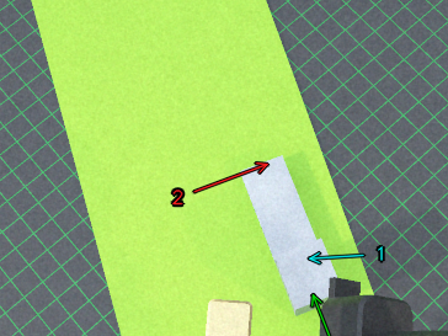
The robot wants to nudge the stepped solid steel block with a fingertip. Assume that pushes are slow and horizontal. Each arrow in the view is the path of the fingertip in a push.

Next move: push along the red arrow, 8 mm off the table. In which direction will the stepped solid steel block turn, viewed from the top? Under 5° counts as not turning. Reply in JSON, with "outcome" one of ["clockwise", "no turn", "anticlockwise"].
{"outcome": "clockwise"}
